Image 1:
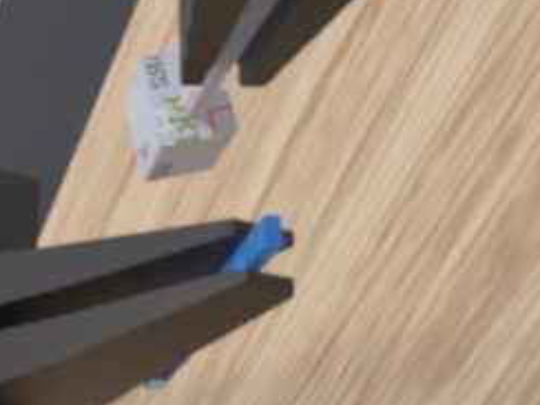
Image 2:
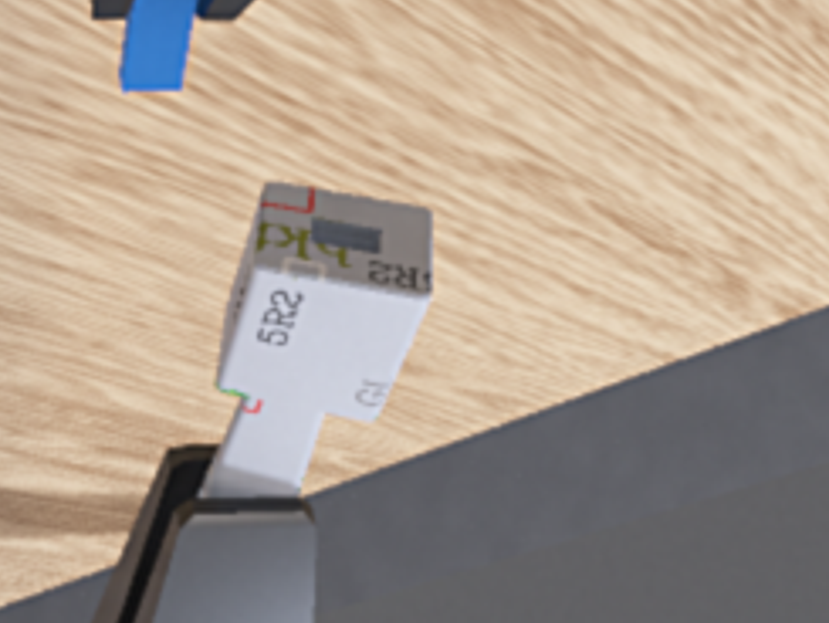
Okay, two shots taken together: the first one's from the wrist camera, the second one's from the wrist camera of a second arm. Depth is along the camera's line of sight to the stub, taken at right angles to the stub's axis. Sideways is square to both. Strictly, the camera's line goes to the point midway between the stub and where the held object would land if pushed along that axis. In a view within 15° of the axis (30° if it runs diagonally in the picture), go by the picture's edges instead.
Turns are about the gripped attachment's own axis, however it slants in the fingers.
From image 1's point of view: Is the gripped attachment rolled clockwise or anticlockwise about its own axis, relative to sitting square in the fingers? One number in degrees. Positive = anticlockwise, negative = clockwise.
+14
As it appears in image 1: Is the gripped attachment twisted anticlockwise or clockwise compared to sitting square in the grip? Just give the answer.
anticlockwise
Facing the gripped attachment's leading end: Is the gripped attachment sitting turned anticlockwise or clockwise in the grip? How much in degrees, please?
clockwise, 14°
